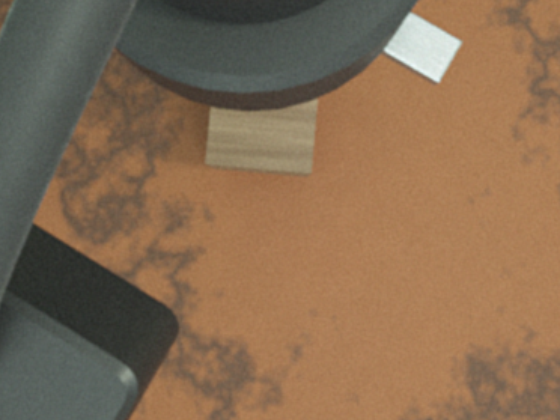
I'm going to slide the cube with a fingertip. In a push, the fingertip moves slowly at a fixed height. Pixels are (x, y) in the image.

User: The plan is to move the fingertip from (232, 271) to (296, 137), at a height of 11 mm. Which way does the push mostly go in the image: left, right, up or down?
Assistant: up

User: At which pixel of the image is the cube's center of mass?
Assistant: (264, 121)

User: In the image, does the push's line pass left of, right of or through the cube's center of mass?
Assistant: Right of it

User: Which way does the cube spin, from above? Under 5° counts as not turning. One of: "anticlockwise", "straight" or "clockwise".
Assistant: anticlockwise
